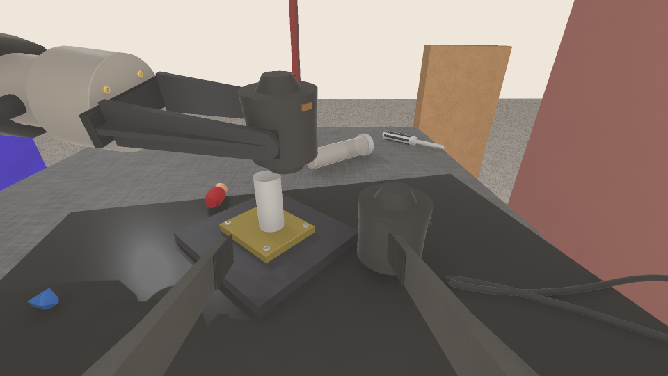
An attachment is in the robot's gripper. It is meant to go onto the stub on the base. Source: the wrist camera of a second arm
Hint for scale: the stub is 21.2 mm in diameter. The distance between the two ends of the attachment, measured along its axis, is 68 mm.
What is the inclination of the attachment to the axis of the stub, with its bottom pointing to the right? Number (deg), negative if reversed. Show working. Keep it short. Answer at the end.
Bottom at (286, 165)
50 mm back along its center line: (279, 101)
If it were straight, that would be at (281, 99)
The difference has a component of 2.3 px to the left
At about 1.46 px/mm, that's 2.3 / 1.46 = 1.6 mm
Its back end leans asin(1.6 / 50) = 2° that way, so its bottom points to the right
Answer: 2

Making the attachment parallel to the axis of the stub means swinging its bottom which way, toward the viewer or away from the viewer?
Toward
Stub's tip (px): (266, 175)
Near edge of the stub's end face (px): (266, 181)
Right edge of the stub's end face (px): (280, 174)
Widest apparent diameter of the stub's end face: 28 px
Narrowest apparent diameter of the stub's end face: 11 px
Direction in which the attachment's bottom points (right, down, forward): [0.00, 0.84, 0.54]
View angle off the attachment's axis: 62°
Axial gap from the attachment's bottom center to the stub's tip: 8.3 mm
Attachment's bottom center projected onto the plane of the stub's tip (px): (286, 175)
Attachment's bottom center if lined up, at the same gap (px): (265, 166)
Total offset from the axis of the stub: 15.6 mm
